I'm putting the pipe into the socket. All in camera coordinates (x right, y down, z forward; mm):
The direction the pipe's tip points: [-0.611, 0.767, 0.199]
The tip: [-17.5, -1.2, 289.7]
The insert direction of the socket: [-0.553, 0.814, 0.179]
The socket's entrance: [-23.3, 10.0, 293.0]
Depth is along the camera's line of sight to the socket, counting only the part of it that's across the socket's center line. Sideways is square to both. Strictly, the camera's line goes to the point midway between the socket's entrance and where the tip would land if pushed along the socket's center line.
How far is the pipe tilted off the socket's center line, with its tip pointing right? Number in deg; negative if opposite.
-4
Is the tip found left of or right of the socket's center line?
Left
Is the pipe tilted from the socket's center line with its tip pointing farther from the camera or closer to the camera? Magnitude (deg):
Farther, 1°
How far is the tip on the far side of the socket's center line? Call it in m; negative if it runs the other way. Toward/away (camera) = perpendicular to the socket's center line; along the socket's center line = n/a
-0.001
